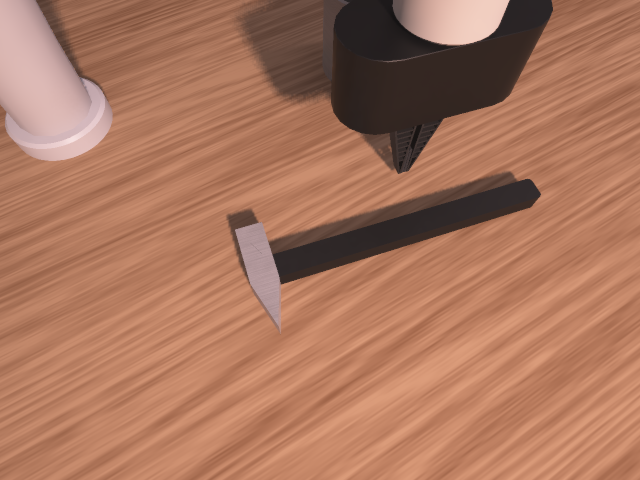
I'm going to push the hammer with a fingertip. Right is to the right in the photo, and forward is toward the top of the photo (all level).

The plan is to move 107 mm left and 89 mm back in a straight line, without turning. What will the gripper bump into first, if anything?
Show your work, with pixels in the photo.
Path of the gripper's tip: (401, 168) to (276, 258)
Height above the table: 8 mm to 8 mm
After 123 mm, a finger hits the hammer at (288, 249).
Answer: The hammer
